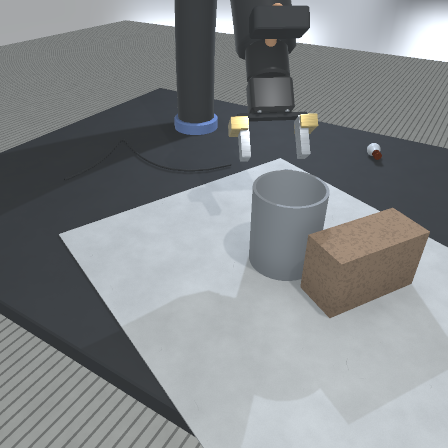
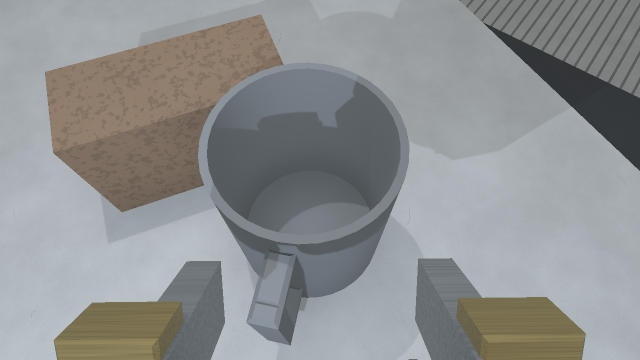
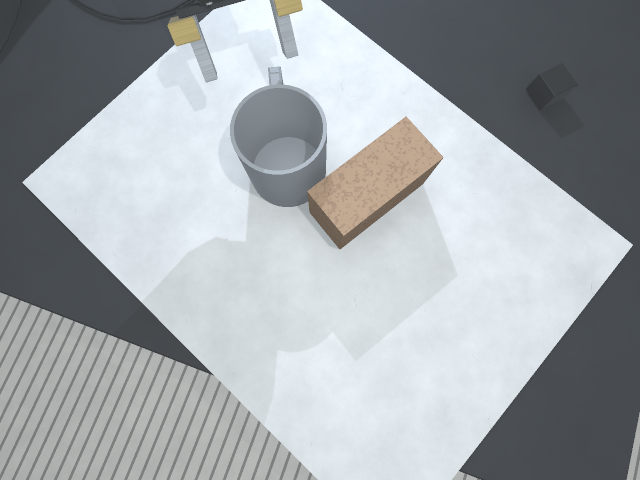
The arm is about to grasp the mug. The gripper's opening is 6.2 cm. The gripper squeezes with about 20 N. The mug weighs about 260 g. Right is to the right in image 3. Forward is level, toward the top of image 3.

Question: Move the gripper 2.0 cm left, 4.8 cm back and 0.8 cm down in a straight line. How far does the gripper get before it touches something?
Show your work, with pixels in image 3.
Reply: Path of the gripper's tip: [251, 66] to [228, 120]
Height above the table: 10.9 cm to 10.0 cm
After 3.0 cm, a finger hits the mug at [271, 85].
Answer: About 3.0 cm
